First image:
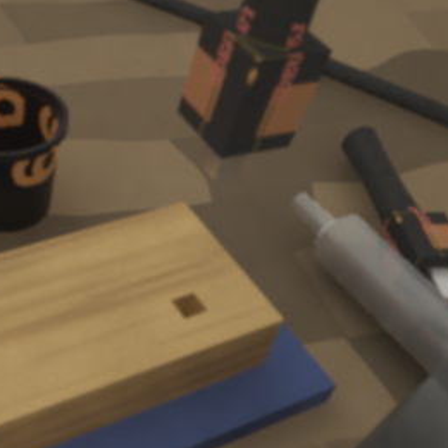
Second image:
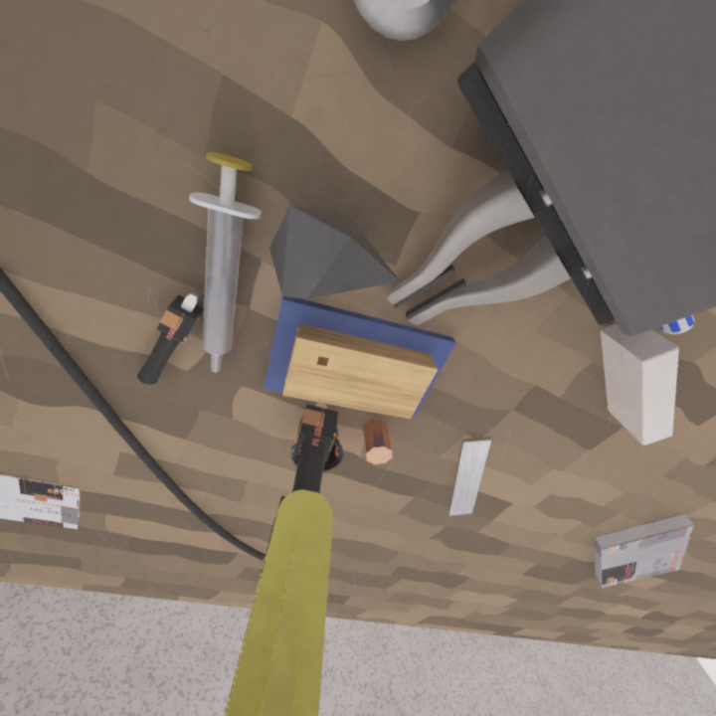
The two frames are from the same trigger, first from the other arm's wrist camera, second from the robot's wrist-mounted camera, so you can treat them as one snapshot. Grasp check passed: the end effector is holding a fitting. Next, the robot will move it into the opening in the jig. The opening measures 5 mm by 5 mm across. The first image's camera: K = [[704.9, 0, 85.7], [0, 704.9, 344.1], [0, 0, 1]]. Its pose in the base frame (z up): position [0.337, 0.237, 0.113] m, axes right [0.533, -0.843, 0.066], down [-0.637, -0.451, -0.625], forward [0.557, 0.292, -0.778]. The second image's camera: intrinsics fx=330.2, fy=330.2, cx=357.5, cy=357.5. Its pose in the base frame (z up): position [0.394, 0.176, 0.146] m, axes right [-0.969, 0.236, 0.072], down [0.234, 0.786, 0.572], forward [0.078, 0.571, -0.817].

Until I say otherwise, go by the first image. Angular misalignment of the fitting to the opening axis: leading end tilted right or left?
Left
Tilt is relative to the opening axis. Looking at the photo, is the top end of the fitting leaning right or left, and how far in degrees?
Right, 5.3°
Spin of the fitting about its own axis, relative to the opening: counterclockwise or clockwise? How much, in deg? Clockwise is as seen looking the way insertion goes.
0.4 degrees counterclockwise
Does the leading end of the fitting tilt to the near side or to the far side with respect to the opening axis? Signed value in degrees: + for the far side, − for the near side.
-2.9
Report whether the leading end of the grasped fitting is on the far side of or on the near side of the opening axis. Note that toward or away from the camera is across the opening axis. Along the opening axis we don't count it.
Far side
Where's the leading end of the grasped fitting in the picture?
(216, 173)
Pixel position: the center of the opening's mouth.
(189, 305)
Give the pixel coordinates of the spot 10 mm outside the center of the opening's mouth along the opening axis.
(199, 266)
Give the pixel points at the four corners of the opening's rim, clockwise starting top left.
(170, 299), (193, 292), (208, 310), (184, 319)
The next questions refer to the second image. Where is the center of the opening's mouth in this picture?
(322, 361)
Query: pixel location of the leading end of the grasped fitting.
(321, 405)
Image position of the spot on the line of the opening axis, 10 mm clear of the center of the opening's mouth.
(322, 374)
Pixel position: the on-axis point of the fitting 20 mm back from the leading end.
(314, 442)
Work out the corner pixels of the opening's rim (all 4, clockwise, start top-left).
(318, 356), (329, 358), (326, 366), (316, 364)
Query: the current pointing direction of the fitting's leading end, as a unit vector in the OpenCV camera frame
[0.02, -0.53, 0.85]
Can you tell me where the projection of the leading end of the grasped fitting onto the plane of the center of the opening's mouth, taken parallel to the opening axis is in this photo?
(322, 364)
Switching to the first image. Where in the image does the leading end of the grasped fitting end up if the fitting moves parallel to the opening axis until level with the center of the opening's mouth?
(183, 299)
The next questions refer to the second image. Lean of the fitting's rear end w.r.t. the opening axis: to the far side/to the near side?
Near side
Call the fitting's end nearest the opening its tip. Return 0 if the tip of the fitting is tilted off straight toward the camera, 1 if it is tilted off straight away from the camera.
1
